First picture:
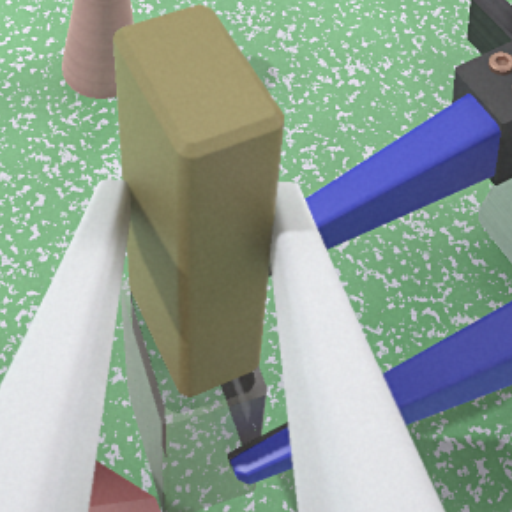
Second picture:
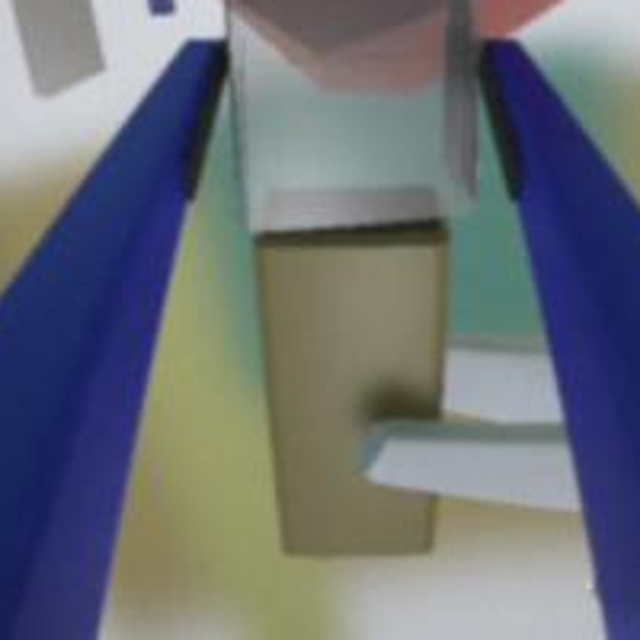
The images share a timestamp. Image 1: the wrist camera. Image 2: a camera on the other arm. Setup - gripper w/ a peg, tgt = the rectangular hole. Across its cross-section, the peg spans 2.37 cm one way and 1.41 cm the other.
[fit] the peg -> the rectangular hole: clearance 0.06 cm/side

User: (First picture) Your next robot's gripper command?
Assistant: Turn the peg 7° clockwise, as seen from its back end. Then slide it straight in.
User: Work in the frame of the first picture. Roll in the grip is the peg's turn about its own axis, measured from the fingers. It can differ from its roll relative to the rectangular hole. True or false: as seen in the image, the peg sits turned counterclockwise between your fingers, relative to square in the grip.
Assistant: True
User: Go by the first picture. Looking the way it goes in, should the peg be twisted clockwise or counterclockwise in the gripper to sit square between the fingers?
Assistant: It should be twisted clockwise in the gripper.
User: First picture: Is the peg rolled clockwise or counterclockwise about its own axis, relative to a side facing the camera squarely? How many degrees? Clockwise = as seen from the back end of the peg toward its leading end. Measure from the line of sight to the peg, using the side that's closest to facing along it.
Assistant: Counterclockwise, 25°
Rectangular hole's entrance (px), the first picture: (190, 335)
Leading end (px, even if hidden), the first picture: (192, 325)
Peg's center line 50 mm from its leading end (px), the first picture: (195, 125)
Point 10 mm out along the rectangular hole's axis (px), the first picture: (191, 302)
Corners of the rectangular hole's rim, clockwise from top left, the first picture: (126, 285), (211, 262), (259, 389), (167, 417)
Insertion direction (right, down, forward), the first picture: [-0.02, 0.71, 0.70]
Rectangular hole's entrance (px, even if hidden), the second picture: (351, 188)
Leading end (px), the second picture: (351, 209)
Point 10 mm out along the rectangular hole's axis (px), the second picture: (352, 257)
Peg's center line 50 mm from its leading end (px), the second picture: (356, 486)
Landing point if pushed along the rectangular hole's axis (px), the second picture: (350, 189)
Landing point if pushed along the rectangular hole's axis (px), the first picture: (192, 334)
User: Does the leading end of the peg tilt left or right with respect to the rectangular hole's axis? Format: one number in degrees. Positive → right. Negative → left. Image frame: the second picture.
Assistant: 0
